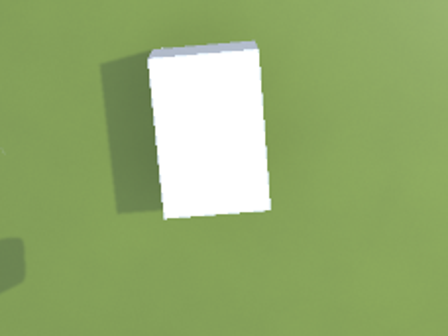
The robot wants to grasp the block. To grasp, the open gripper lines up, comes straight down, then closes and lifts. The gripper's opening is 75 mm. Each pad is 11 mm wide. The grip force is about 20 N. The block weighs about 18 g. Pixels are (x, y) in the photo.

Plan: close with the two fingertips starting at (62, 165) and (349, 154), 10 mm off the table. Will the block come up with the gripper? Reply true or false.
true
